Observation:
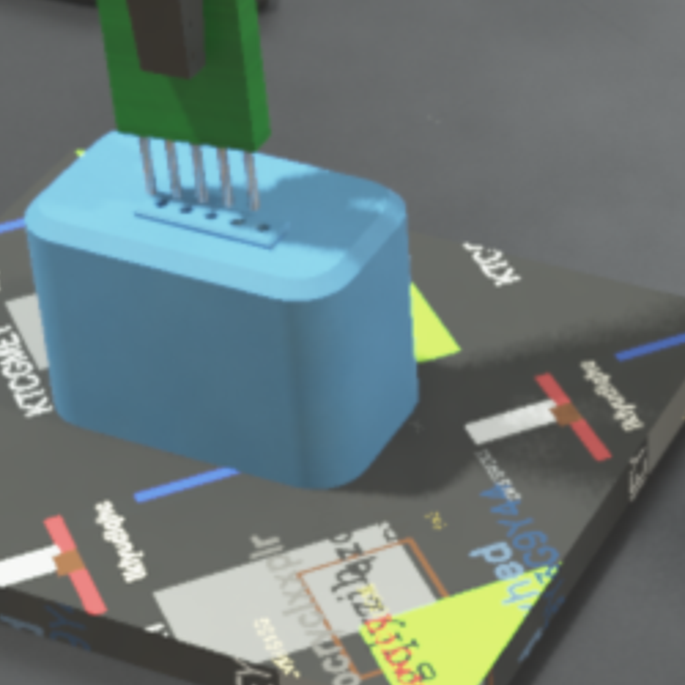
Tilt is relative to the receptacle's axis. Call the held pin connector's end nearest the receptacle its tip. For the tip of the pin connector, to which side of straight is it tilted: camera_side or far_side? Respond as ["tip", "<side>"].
["tip", "camera_side"]
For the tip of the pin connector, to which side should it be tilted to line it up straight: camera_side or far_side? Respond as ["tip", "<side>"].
["tip", "far_side"]
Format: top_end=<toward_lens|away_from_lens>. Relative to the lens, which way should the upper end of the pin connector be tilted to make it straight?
top_end=toward_lens
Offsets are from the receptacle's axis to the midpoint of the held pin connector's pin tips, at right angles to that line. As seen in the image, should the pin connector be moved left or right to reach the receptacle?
Right
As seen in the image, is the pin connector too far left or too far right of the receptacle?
Too far left
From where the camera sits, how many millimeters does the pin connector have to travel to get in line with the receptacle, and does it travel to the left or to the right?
1 mm, to the right
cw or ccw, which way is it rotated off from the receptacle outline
ccw
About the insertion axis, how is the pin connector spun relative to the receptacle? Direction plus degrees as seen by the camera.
CCW 4°
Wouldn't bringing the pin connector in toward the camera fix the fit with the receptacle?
Yes
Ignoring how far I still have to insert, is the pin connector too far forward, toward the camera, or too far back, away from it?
It's too far back.
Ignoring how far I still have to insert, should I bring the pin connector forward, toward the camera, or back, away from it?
I should bring it forward.
